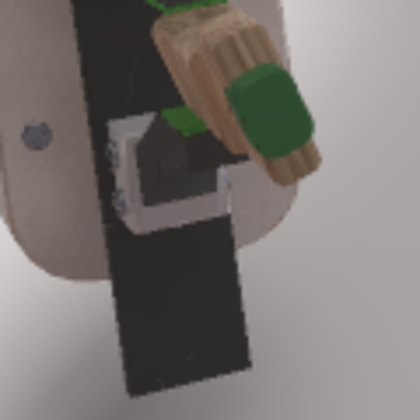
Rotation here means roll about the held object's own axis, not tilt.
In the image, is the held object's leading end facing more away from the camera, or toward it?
Toward
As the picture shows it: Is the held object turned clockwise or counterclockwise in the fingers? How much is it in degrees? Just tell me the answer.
Counterclockwise, 18°
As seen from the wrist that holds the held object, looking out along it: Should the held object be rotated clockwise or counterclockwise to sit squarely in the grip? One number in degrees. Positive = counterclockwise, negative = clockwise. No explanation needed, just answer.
+18
